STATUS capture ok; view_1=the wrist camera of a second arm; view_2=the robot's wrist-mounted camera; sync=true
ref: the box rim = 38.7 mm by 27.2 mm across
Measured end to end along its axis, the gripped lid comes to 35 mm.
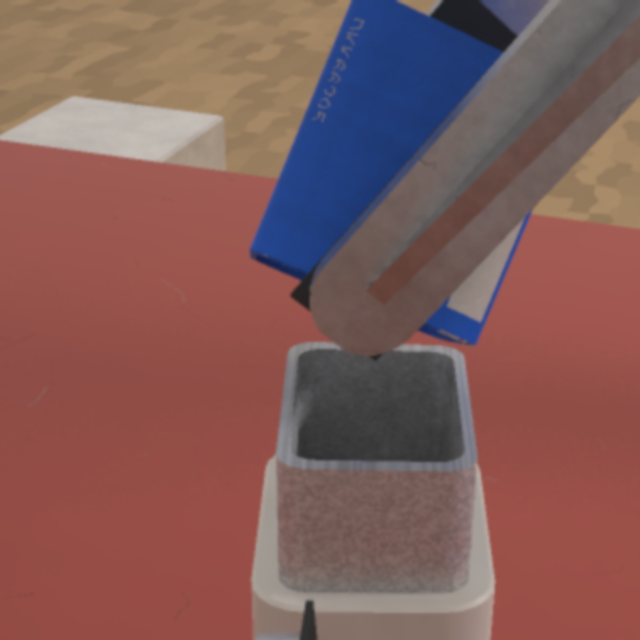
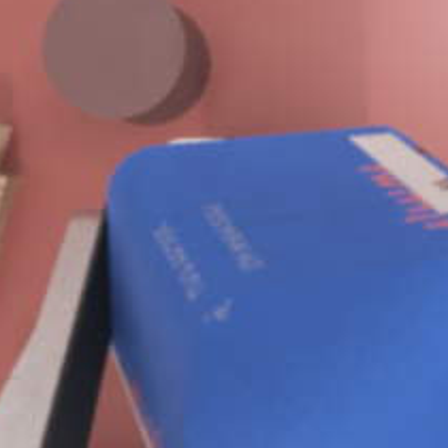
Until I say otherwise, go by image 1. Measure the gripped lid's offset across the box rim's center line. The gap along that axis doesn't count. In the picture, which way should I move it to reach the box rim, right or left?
right
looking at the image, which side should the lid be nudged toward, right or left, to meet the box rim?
right
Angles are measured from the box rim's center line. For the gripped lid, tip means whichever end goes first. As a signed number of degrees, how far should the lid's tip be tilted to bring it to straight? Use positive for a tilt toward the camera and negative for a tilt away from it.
-25.6°
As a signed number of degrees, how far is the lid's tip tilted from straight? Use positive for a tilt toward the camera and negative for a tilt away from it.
+25.6°
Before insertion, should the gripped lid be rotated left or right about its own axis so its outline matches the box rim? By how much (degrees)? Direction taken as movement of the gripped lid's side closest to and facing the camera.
0.0 degrees
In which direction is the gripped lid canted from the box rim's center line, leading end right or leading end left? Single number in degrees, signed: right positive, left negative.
-21.4
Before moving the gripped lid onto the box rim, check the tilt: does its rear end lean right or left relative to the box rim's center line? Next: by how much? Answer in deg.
21.4 degrees right
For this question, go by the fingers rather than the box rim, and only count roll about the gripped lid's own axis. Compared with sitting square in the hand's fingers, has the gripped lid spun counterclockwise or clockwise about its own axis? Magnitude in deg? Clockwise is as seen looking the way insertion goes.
5.0 degrees clockwise
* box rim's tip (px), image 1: (377, 401)
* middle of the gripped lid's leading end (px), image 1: (354, 300)
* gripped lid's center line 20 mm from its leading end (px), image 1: (410, 166)
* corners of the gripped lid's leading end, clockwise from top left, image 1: (248, 249), (482, 350), (436, 339), (248, 258)
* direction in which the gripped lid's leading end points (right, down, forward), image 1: [-0.39, 0.92, 0.05]
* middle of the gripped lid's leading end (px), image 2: (265, 241)
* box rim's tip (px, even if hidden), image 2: (269, 252)
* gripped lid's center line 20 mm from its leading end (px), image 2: (327, 321)
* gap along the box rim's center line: 16 mm
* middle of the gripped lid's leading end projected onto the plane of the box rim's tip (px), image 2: (270, 229)
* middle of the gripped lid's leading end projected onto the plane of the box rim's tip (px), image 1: (353, 400)
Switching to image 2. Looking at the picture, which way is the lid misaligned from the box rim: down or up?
Up
